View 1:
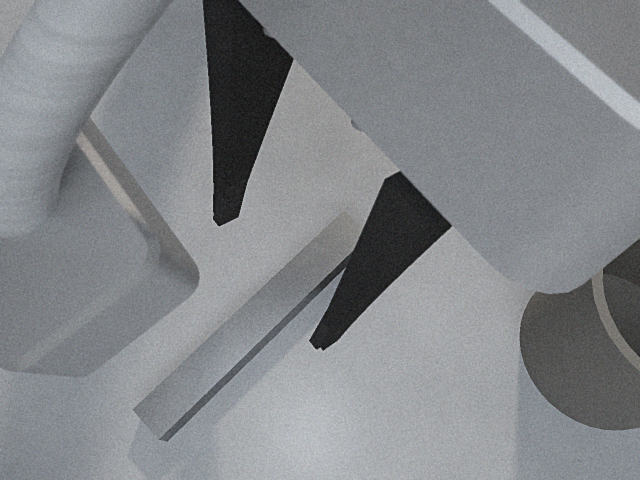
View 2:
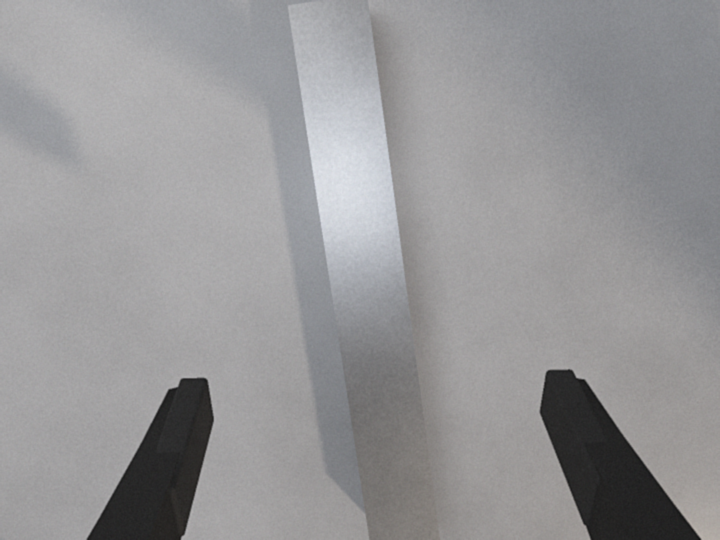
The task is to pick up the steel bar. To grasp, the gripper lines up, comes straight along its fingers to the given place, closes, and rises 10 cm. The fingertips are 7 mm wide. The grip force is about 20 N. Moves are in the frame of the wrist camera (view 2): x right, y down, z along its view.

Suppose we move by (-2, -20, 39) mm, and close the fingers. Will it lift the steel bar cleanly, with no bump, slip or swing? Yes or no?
Yes

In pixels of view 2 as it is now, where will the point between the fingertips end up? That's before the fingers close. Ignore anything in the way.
(365, 279)

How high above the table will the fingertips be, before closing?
7 mm

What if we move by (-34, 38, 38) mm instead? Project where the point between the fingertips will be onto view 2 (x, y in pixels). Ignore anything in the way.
(229, 525)
